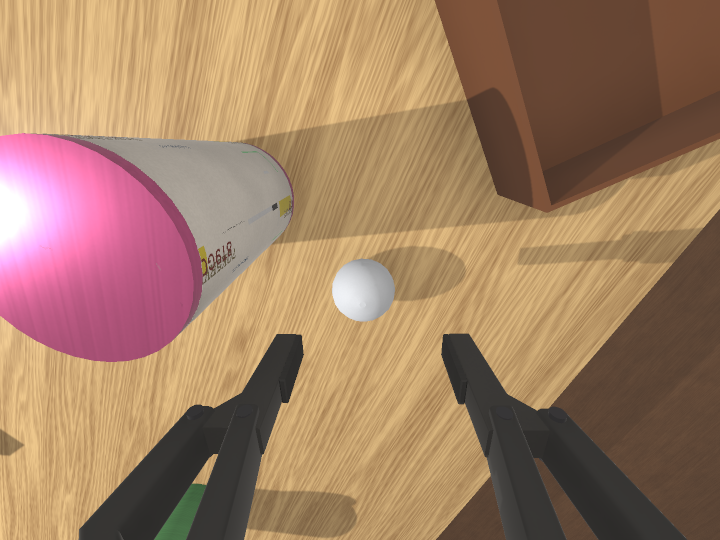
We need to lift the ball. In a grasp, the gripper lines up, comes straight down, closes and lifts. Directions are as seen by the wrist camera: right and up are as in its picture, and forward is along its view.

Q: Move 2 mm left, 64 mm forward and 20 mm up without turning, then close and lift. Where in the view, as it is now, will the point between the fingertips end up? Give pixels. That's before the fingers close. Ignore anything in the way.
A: (364, 290)

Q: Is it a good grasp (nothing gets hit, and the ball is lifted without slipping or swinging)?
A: Yes
